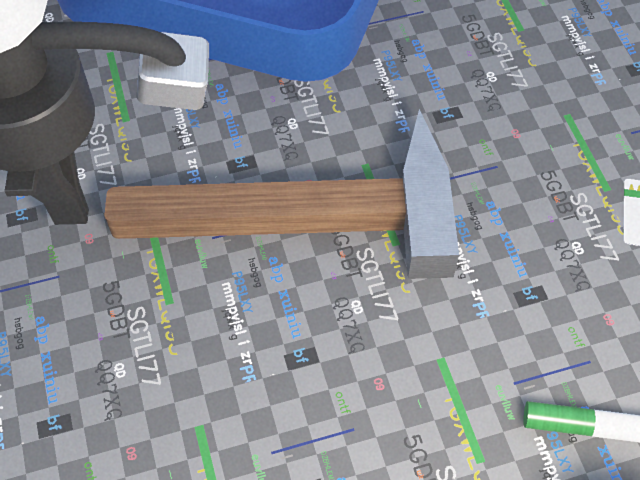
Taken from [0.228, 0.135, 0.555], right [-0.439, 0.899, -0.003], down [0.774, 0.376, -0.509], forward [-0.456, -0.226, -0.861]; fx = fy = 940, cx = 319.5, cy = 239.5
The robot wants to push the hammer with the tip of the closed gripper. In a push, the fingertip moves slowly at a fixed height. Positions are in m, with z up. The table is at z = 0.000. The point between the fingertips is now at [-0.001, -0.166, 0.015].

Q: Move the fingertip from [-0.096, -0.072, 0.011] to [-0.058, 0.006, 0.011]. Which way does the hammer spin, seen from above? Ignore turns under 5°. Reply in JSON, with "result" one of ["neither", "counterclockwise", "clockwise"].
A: {"result": "counterclockwise"}
